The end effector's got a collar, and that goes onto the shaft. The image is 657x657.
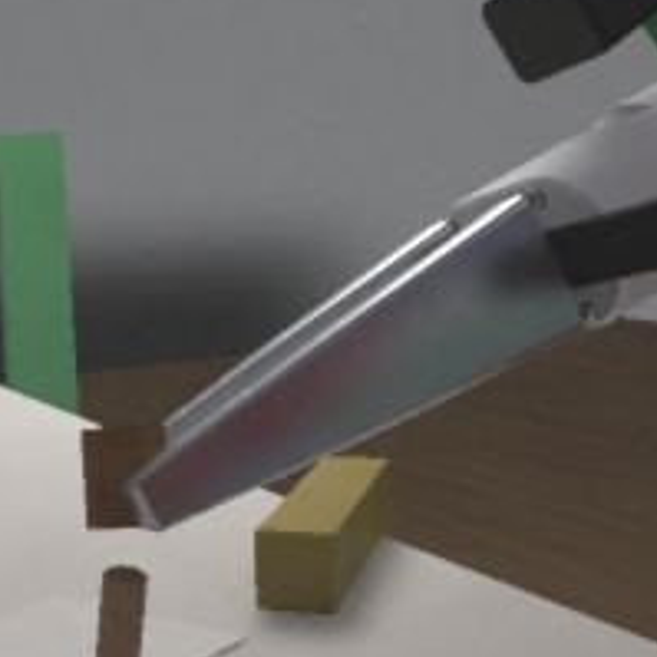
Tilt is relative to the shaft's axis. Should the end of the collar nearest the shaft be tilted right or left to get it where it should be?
left
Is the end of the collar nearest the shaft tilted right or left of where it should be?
right
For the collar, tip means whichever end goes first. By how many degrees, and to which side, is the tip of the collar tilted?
9° to the right
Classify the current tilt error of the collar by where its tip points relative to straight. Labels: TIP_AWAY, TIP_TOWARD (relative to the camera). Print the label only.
TIP_TOWARD
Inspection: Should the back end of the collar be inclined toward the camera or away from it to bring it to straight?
The back end should be inclined 16° toward the camera.
